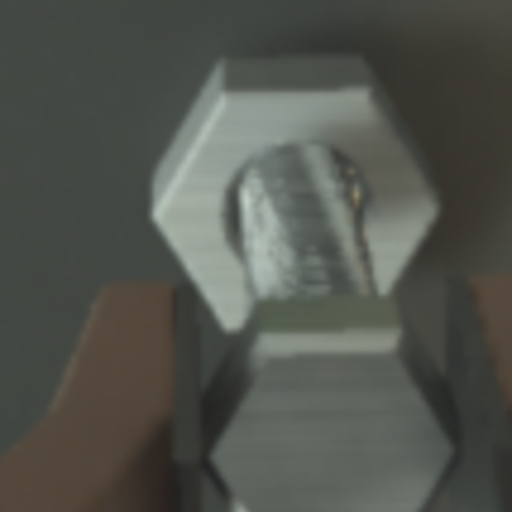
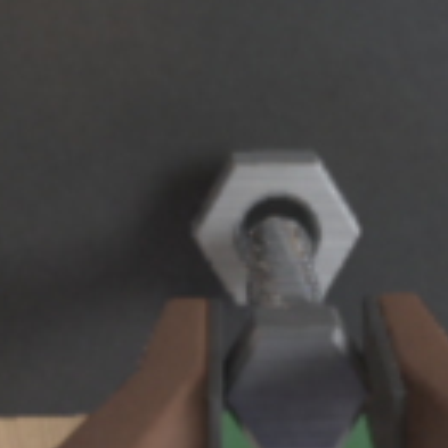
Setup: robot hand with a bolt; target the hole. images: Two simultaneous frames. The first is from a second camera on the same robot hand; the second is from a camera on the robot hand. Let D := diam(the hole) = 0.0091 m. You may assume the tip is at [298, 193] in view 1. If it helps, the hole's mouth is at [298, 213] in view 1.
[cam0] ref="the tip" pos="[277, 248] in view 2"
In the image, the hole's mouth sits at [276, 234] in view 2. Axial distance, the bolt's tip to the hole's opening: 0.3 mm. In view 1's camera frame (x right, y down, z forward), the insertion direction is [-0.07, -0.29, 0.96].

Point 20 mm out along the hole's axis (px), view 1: [310, 327]
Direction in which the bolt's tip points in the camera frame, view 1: [-0.07, -0.24, 0.97]
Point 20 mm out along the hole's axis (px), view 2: [284, 276]
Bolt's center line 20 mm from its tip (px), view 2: [284, 301]
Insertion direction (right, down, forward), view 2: [-0.07, -0.18, 0.98]
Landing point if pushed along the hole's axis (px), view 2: [277, 247]
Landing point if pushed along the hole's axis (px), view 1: [297, 191]

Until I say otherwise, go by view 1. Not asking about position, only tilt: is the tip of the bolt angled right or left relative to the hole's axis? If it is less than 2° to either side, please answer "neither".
neither

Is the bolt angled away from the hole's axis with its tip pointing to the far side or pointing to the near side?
Far side

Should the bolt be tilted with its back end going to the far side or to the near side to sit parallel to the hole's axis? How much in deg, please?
Far side, 3°

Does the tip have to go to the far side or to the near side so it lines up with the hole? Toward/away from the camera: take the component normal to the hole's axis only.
Far side

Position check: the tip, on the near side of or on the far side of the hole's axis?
Near side

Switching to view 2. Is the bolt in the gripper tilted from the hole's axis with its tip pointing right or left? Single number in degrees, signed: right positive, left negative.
0
